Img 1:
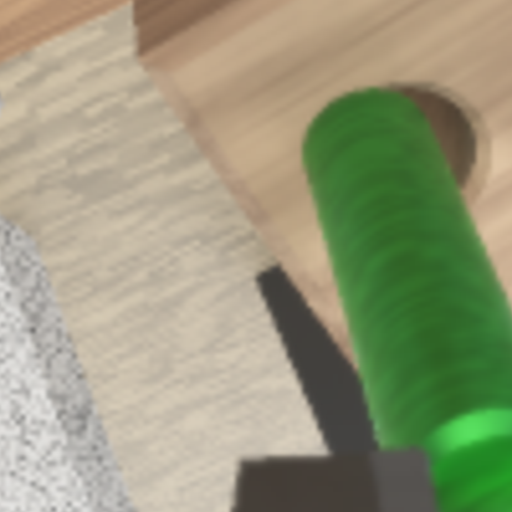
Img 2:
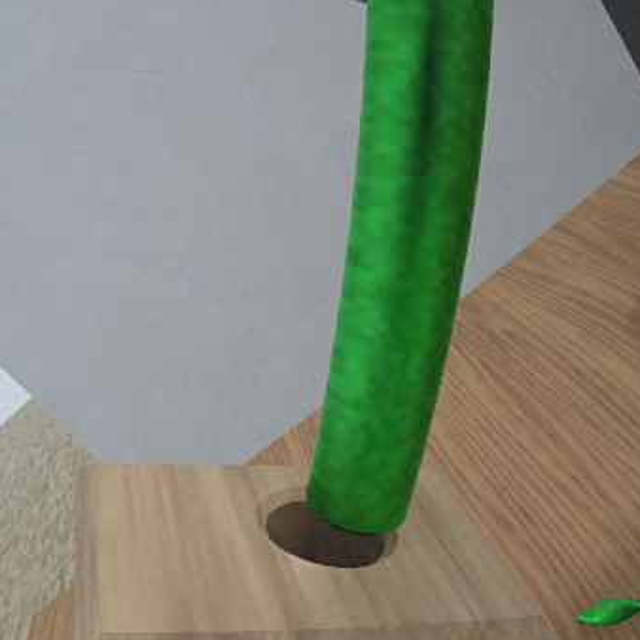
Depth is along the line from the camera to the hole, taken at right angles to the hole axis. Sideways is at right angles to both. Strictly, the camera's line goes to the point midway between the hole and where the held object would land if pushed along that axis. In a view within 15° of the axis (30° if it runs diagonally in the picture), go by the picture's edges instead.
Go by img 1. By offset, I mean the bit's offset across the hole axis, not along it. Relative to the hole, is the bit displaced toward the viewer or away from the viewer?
Toward the viewer

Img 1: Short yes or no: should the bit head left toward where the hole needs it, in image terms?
No

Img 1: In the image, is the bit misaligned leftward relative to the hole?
Yes
